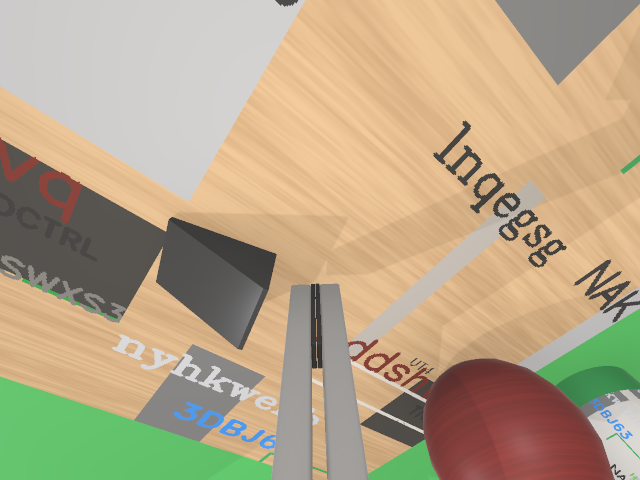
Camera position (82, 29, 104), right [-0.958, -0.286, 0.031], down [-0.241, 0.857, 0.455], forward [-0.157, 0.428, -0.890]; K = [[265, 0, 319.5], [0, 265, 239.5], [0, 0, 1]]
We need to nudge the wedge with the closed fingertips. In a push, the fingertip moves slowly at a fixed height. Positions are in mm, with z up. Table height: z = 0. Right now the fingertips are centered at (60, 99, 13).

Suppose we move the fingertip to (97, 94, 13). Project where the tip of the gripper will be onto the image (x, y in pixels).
(229, 266)

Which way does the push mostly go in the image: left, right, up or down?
left

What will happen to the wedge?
It slides, and turns counterclockwise by about 40° (seen from above).
